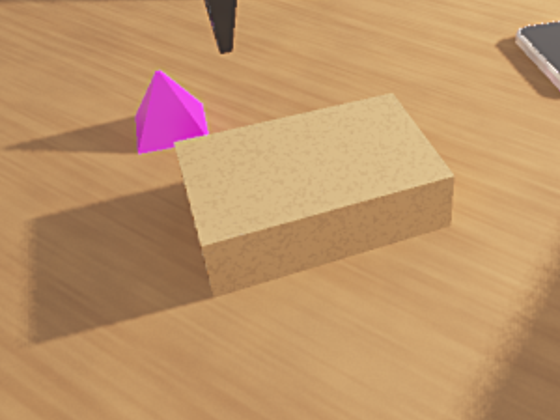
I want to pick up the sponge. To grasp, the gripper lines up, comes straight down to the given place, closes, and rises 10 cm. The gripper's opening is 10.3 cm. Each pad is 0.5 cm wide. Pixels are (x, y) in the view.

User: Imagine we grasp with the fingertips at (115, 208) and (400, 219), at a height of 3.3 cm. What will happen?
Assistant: The fingers miss it, and close on air.
